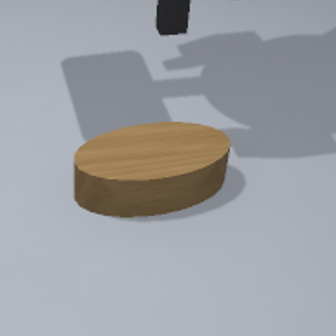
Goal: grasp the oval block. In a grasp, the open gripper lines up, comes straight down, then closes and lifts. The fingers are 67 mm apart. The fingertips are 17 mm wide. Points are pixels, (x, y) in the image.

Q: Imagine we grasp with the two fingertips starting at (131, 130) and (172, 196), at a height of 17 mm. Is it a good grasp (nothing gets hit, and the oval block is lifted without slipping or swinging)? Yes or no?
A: Yes
